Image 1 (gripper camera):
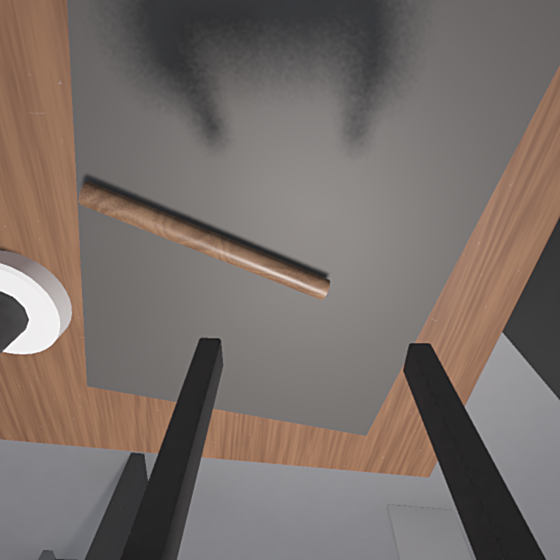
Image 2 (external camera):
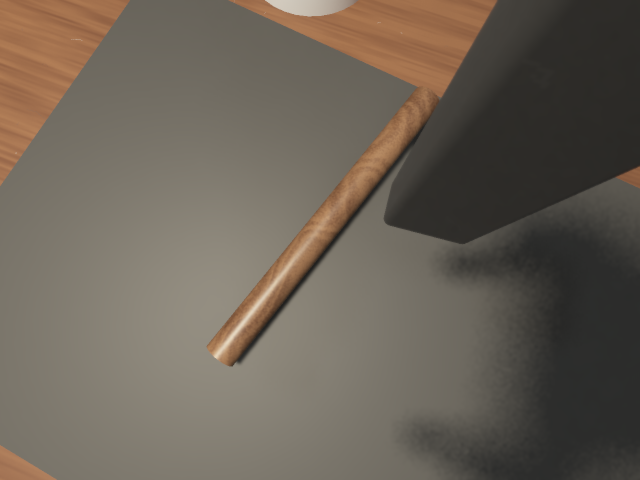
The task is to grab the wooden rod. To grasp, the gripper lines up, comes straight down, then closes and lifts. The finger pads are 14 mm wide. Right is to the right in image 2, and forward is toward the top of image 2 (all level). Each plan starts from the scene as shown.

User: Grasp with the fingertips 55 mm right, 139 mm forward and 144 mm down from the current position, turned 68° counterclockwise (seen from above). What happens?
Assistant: It's held firmly, and lifts cleanly.

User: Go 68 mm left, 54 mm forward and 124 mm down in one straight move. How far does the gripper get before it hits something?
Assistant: All the way

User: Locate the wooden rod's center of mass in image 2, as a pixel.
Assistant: [330, 218]

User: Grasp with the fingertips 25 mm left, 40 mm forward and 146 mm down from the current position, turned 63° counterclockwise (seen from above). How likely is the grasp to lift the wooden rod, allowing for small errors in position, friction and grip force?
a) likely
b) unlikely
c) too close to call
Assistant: a

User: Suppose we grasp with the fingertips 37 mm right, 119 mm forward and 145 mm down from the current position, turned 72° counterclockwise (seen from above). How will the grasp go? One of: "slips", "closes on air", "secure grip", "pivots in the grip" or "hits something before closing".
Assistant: secure grip

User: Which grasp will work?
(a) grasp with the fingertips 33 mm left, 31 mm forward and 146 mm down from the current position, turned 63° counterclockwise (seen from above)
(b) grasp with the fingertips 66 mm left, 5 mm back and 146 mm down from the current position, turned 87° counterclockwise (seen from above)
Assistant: (a)

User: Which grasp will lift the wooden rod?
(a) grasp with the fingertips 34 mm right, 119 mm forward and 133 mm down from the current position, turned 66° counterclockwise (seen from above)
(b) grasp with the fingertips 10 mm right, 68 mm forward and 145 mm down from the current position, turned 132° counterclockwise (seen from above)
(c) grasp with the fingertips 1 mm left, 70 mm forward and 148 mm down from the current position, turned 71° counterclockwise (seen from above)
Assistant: (c)

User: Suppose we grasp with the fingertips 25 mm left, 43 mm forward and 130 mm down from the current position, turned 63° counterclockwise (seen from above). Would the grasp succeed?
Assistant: No.

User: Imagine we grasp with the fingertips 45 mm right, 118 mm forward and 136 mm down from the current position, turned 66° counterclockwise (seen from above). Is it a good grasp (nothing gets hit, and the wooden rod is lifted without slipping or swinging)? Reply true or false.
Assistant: false

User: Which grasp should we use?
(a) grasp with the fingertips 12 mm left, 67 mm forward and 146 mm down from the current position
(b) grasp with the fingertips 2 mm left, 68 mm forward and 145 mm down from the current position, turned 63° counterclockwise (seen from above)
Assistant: (b)

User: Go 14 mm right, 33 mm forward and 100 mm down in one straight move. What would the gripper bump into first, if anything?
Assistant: Nothing
